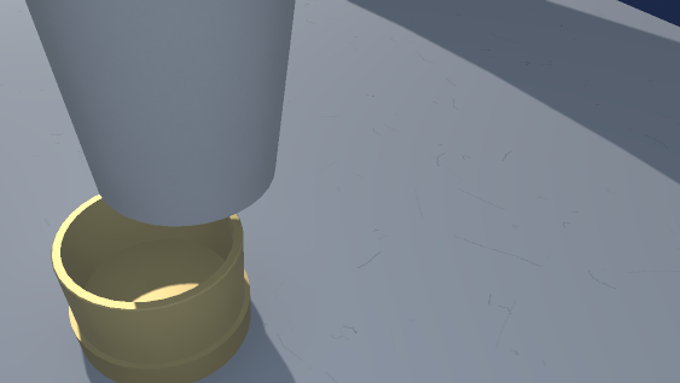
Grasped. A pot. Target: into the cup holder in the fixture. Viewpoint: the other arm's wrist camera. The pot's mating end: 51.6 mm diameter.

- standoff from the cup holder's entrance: 23 mm
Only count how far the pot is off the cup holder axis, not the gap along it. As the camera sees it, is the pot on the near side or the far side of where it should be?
the far side
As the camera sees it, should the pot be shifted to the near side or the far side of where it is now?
the near side
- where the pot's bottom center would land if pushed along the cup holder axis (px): x=193, y=227
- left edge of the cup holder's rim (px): x=60, y=250
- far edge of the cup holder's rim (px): x=141, y=185
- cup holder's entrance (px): x=147, y=236
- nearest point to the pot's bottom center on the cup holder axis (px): x=134, y=177
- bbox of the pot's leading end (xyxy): [96, 120, 274, 226]
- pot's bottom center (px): x=185, y=167
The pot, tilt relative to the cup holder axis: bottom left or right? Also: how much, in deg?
0 degrees
